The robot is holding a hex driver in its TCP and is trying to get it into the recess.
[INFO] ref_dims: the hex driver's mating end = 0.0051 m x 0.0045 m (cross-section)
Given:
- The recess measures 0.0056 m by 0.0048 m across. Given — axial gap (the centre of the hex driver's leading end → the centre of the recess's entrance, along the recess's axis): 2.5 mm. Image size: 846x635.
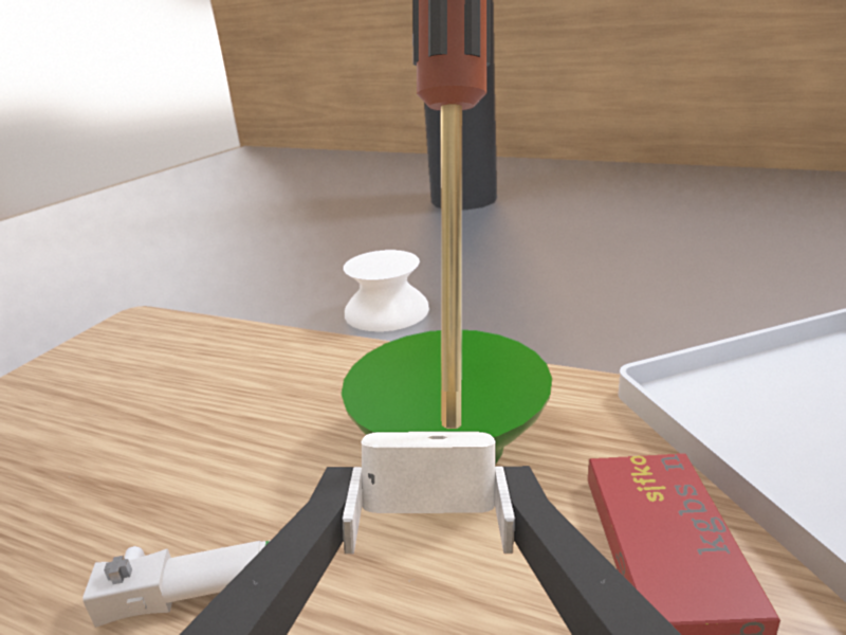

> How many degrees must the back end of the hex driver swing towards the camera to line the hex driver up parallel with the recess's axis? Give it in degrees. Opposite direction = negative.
-5

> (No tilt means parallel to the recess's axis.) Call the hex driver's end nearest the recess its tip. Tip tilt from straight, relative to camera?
5° away from the camera.

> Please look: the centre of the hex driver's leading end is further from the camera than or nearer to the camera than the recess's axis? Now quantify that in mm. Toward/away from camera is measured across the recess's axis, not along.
2 mm further

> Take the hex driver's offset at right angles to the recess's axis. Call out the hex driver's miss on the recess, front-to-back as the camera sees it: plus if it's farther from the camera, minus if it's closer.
+2 mm

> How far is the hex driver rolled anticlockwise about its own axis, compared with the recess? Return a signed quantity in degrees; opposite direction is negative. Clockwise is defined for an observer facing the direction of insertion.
-3

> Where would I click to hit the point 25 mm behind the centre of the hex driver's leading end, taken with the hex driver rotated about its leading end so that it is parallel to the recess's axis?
[451, 332]

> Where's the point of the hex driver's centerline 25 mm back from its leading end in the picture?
[451, 333]

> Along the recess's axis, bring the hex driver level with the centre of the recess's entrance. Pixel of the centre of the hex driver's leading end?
[451, 435]

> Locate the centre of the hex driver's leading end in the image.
[451, 426]

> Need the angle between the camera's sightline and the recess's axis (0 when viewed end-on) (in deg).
76

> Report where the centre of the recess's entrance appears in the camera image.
[437, 437]

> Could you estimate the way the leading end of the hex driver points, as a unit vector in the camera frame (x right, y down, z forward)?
[0.01, 0.99, 0.13]
